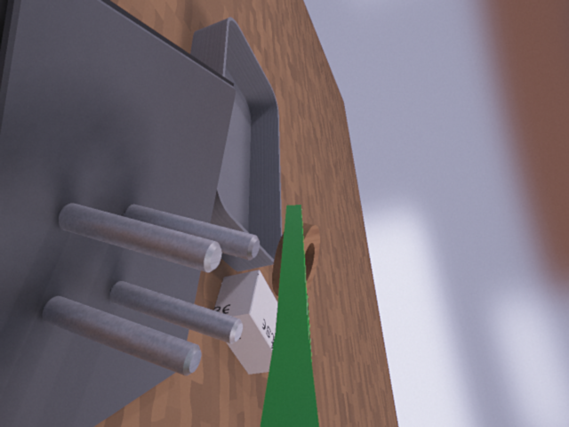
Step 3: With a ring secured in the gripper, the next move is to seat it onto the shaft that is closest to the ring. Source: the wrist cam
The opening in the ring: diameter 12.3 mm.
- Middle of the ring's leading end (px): (286, 258)
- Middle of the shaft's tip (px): (256, 248)
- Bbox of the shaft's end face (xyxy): [252, 239, 259, 257]
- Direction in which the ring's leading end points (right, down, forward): [-0.93, -0.18, 0.32]
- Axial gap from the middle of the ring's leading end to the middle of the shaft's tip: 12.4 mm
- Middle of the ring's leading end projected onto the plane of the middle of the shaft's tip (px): (248, 248)
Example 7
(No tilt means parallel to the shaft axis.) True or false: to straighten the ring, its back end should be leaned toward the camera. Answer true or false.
false
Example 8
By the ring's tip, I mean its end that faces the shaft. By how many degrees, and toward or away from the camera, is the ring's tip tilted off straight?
2 degrees, away from the camera.
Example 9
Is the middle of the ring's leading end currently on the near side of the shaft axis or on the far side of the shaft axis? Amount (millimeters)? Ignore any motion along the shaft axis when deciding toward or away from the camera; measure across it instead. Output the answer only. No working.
Near side, 6.5 mm
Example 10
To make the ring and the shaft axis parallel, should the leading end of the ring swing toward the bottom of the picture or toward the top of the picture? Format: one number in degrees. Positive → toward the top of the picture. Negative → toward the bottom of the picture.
2
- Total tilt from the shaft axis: 3 degrees
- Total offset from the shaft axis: 6.5 mm
